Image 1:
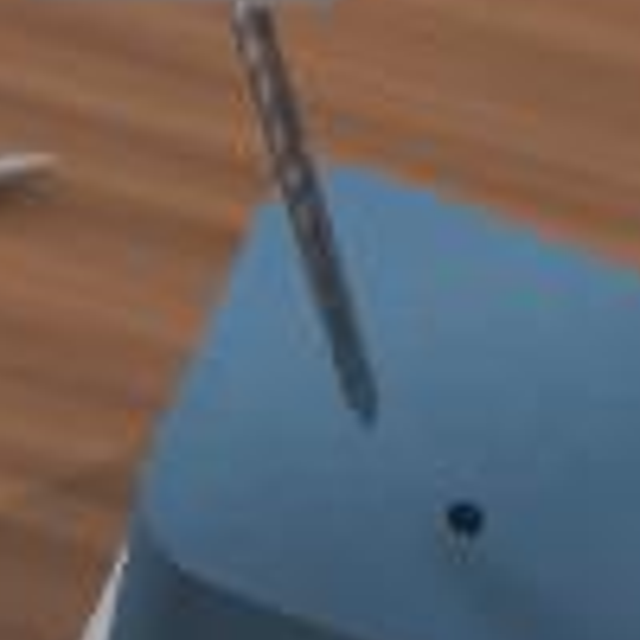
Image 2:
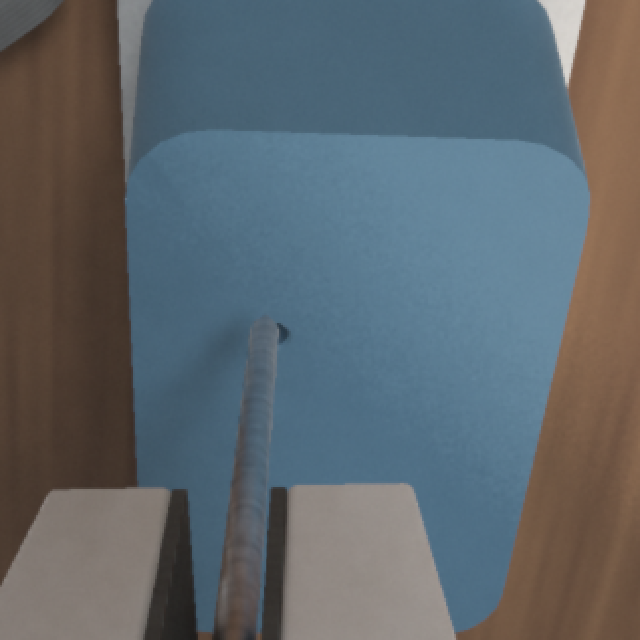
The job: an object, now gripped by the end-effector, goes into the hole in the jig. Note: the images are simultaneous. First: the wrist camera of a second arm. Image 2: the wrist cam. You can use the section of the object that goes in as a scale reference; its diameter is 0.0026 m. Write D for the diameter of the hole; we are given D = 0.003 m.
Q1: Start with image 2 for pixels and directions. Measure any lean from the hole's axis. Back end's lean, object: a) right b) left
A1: b
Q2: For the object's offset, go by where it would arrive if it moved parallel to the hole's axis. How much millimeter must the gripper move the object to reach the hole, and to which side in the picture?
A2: 0.7 mm to the right
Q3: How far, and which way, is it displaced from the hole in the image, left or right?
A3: 0.7 mm left
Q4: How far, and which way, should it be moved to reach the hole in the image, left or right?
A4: 0.7 mm right
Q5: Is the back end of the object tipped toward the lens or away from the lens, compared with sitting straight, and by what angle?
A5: Toward the lens, 20.9°
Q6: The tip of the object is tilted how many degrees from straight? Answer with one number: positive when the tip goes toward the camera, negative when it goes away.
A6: -20.9°
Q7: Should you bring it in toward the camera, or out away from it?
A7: Out away from it
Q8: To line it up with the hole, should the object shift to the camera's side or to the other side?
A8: the other side
